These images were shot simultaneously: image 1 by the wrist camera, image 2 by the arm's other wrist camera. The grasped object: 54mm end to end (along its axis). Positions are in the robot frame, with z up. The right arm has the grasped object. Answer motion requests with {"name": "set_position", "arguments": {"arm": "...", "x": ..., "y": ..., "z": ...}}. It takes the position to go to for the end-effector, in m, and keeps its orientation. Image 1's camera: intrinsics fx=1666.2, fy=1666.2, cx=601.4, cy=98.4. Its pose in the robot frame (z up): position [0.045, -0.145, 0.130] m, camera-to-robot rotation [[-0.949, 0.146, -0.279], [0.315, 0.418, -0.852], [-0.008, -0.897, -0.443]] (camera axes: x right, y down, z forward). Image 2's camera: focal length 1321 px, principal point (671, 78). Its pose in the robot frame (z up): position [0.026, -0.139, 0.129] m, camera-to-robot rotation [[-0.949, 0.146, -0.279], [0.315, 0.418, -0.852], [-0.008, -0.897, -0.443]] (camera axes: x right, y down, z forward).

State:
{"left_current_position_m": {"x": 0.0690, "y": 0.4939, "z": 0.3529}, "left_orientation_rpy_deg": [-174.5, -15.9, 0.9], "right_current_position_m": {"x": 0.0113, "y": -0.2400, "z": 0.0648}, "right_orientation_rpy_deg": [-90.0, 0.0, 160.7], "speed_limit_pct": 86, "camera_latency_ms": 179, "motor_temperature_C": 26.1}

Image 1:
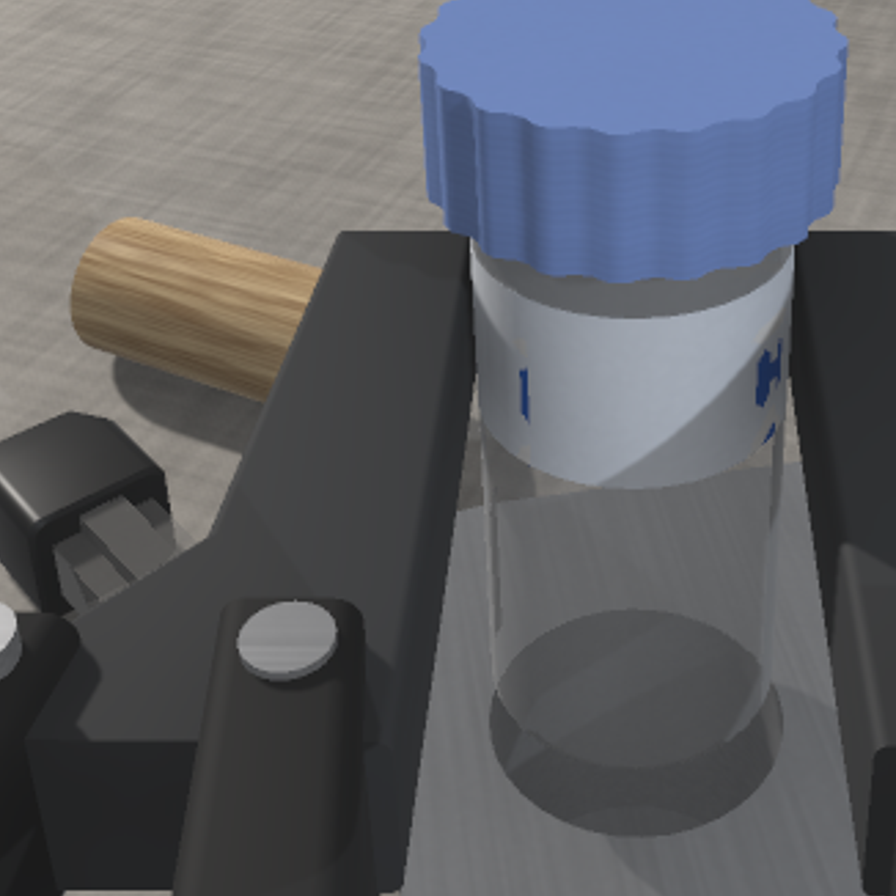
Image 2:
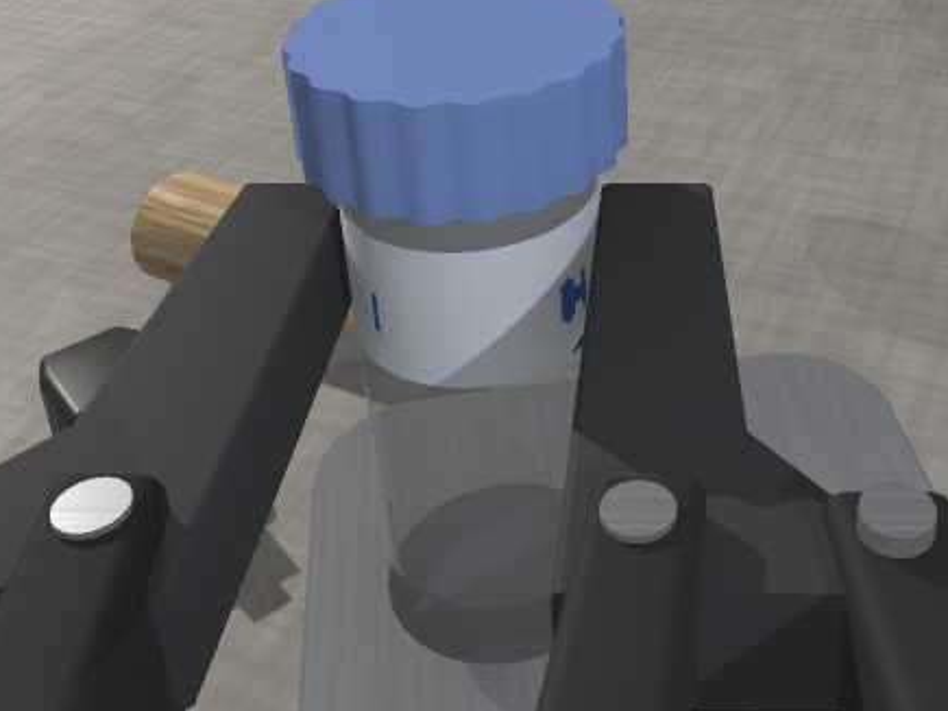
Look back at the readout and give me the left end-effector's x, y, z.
{"x": 0.0690, "y": 0.4939, "z": 0.3529}
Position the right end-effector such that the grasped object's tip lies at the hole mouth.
{"name": "set_position", "arguments": {"arm": "right", "x": 0.0110, "y": -0.2398, "z": 0.0597}}
